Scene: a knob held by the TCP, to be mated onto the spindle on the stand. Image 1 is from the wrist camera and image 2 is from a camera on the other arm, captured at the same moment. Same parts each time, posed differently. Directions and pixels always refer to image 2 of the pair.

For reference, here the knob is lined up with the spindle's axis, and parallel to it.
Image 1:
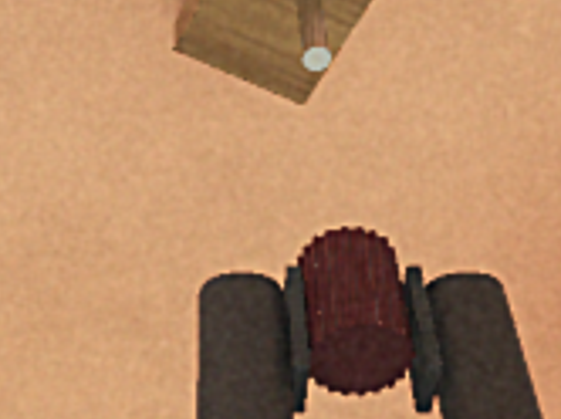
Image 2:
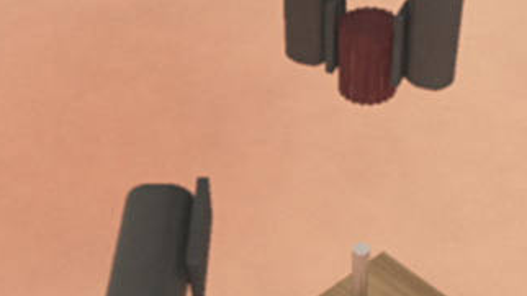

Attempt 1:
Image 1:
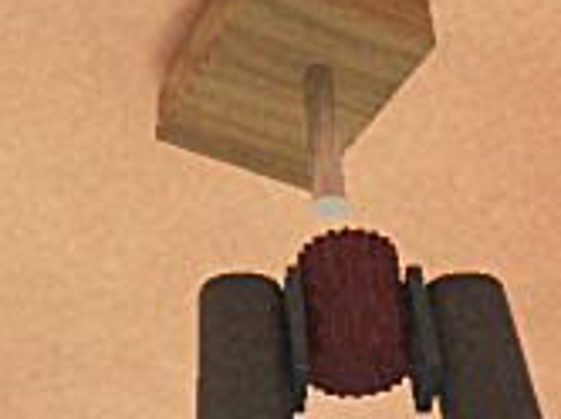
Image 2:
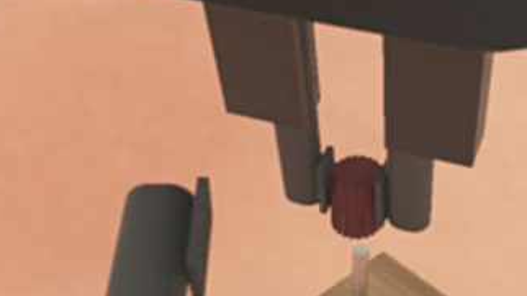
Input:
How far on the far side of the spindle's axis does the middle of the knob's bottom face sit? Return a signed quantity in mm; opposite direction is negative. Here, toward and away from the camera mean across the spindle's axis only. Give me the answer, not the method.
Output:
+0.6
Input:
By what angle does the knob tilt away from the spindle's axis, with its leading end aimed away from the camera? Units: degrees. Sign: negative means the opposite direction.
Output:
0
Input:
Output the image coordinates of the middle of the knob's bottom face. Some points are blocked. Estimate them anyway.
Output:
(356, 222)
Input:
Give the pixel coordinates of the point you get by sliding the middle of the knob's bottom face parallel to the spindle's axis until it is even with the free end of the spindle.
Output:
(355, 247)
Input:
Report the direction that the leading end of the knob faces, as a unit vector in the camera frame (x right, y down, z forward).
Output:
[0.02, 0.74, 0.68]

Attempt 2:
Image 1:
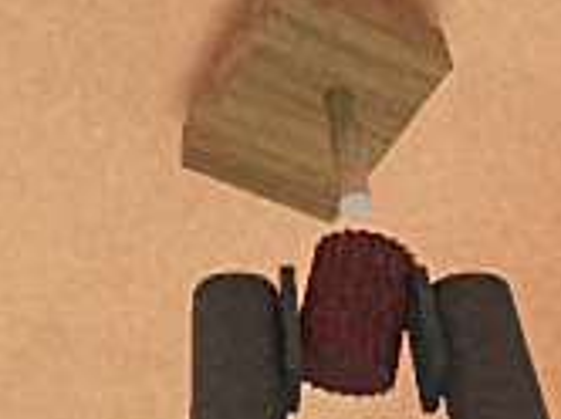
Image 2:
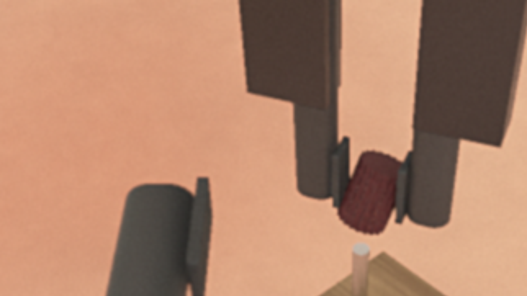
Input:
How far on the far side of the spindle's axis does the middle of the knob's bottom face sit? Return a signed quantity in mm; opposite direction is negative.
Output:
-1.2
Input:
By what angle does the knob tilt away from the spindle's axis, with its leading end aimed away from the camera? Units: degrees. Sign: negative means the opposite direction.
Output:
-13
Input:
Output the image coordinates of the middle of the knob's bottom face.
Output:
(360, 220)
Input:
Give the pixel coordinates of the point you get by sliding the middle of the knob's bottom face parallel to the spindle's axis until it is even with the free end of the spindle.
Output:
(359, 251)
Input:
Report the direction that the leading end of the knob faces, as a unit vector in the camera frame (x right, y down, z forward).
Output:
[-0.31, 0.81, 0.50]

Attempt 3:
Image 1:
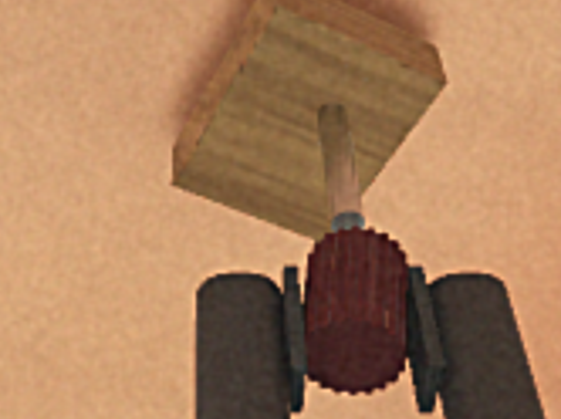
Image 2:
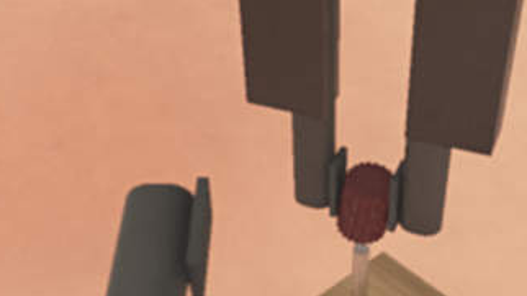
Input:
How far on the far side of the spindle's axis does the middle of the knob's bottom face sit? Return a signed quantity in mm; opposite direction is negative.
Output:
+1.5
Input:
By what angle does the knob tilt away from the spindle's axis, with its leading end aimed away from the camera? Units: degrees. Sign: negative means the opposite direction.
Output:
+4
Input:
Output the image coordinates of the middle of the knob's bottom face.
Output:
(360, 226)
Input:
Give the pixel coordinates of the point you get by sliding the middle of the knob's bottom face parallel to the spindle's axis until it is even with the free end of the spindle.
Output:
(360, 245)
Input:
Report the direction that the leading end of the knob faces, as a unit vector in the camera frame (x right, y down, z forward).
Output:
[-0.10, 0.68, 0.73]

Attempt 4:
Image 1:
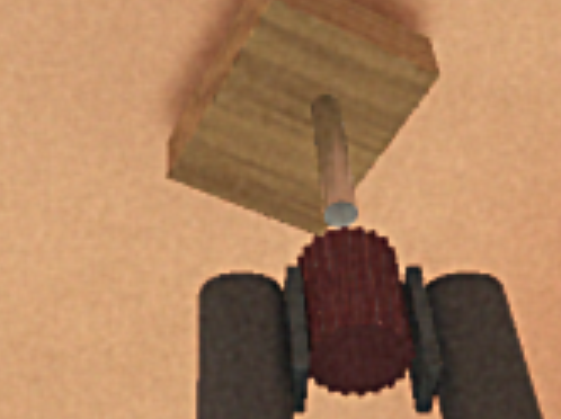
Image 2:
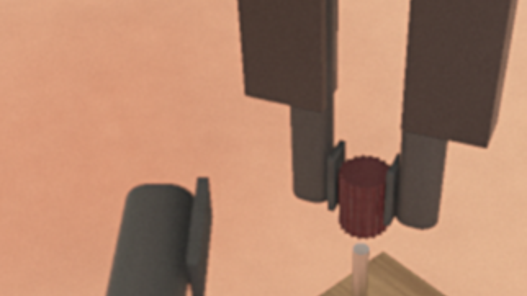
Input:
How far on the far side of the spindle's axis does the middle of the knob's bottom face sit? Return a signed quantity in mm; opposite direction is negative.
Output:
+1.5
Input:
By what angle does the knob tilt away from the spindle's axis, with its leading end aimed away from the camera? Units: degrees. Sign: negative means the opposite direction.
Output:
0
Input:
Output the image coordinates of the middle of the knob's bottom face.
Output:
(363, 222)
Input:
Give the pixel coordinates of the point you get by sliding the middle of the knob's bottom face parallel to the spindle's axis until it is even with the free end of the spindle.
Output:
(362, 245)
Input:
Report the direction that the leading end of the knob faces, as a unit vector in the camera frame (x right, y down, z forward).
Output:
[0.02, 0.73, 0.68]
